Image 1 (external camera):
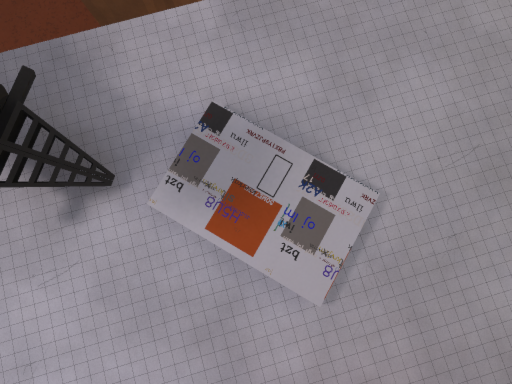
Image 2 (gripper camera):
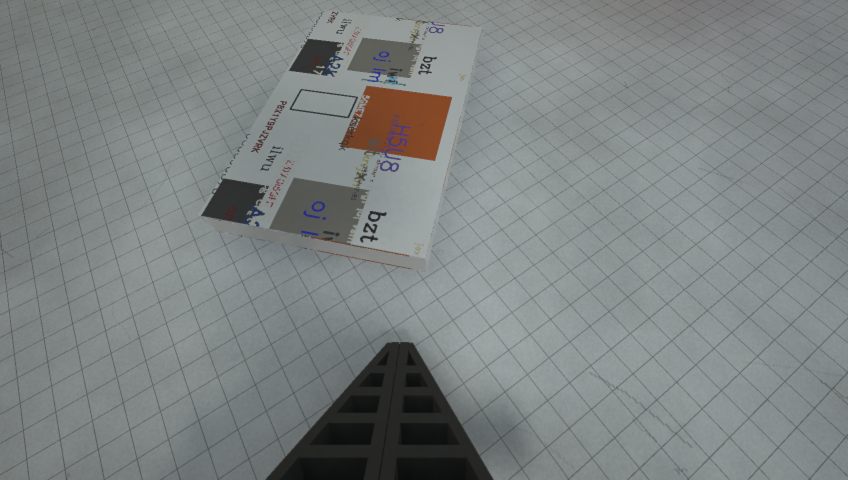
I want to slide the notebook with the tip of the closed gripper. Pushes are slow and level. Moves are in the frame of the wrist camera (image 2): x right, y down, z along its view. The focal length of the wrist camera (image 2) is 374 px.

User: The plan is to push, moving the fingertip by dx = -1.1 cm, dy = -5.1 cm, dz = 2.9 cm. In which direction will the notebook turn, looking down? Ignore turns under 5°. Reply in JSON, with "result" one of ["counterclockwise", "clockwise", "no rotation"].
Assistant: {"result": "no rotation"}
